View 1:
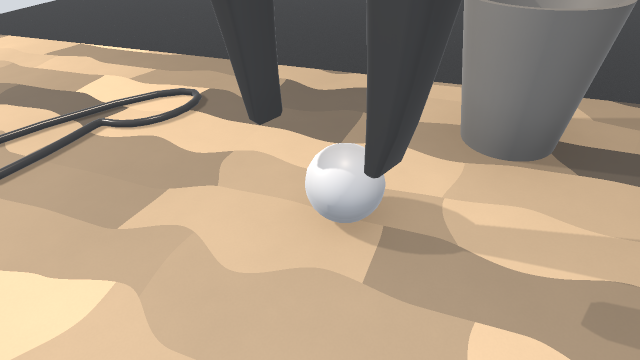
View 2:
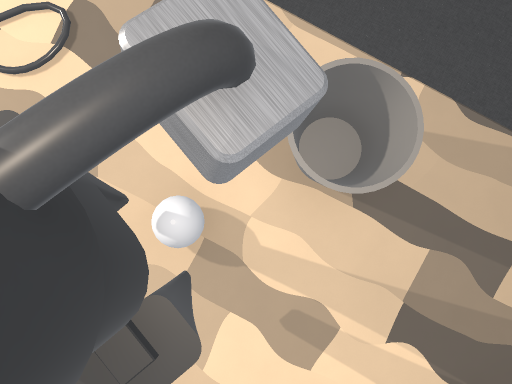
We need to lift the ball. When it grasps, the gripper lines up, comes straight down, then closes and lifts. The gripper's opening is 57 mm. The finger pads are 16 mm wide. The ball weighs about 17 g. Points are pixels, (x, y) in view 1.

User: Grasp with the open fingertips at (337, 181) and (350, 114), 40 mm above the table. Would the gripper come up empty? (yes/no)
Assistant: yes
